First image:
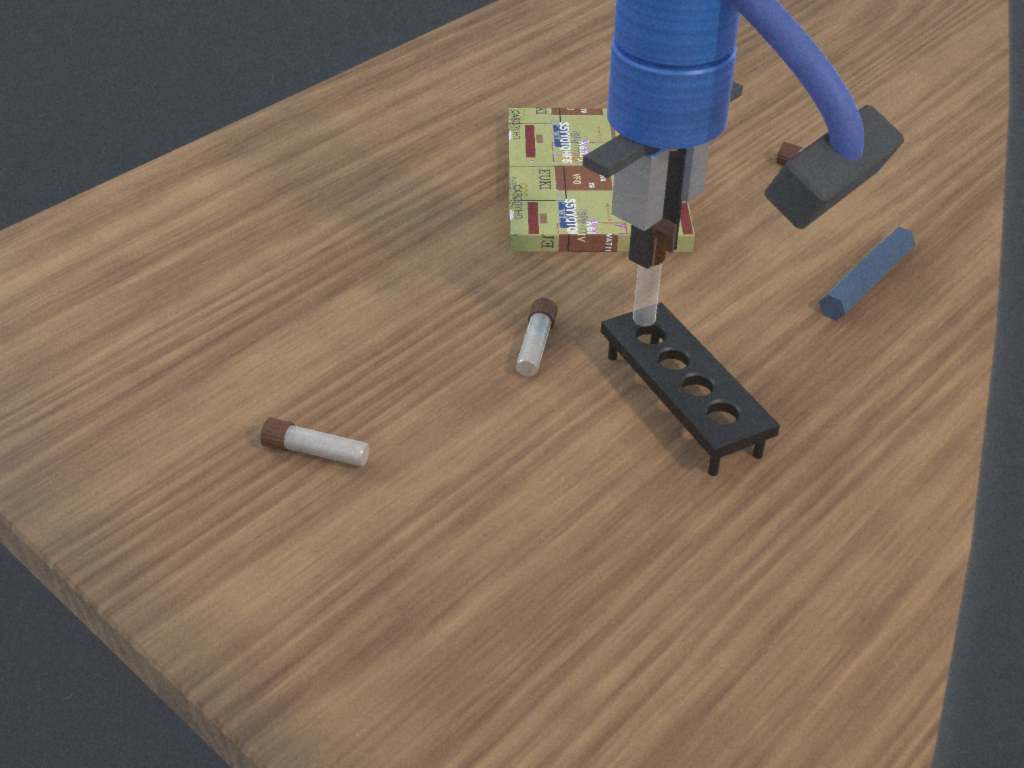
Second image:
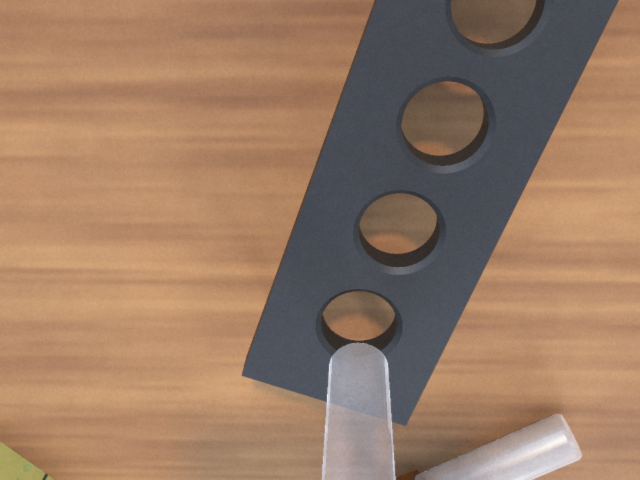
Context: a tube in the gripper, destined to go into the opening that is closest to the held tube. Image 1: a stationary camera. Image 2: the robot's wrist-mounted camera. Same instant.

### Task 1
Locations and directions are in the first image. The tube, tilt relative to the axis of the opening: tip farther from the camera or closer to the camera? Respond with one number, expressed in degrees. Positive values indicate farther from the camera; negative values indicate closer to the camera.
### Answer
0.0
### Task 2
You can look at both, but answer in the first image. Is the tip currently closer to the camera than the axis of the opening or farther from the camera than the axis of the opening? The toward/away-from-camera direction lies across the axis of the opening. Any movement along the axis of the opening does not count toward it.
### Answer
farther
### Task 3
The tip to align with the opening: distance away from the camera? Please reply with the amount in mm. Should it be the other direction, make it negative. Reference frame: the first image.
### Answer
-2.9
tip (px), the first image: (644, 319)
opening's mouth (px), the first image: (650, 333)
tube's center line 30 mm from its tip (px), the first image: (648, 274)
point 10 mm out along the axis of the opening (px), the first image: (652, 318)
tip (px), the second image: (358, 365)
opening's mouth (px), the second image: (358, 327)
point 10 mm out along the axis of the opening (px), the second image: (358, 354)
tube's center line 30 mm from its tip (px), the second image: (358, 471)
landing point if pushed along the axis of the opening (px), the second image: (358, 348)
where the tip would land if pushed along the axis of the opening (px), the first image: (643, 329)
